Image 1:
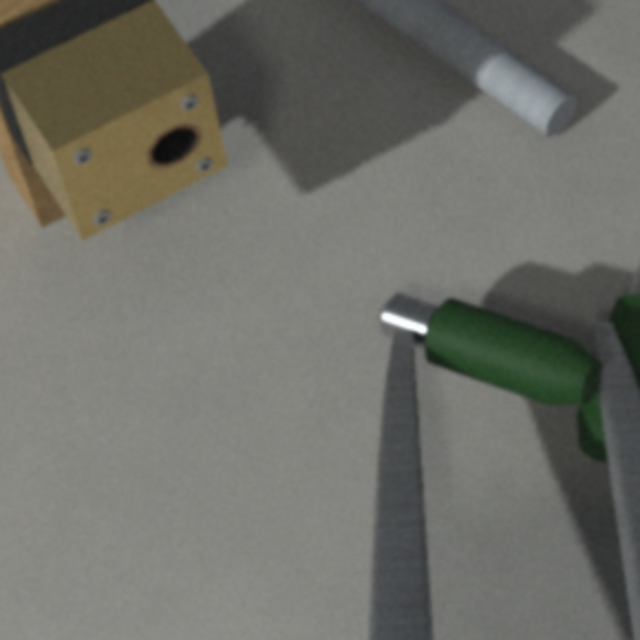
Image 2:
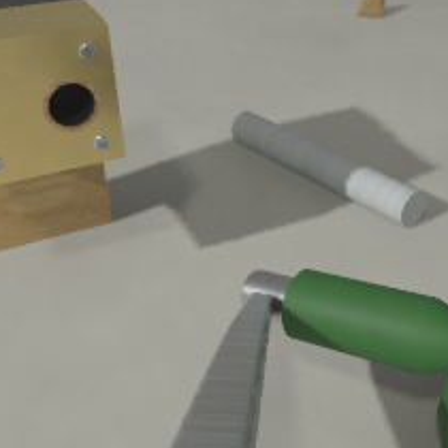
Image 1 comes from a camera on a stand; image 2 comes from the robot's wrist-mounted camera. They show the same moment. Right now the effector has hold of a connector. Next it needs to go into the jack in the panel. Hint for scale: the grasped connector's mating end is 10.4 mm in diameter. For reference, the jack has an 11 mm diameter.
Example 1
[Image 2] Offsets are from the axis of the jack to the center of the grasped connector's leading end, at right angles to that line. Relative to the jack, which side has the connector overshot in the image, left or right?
Right
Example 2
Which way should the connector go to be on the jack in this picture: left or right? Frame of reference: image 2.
left
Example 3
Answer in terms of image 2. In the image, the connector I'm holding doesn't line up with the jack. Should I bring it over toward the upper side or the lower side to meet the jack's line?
upper
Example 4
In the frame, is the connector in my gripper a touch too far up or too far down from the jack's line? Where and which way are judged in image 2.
down
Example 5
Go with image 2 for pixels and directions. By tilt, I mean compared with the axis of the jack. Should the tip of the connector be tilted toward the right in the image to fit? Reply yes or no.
yes
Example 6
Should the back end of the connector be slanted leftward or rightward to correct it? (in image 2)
It should be slanted leftward.
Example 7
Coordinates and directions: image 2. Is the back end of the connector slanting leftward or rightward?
It slants rightward.
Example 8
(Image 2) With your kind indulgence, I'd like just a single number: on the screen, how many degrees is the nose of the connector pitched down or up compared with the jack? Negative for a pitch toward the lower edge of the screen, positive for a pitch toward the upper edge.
-9°
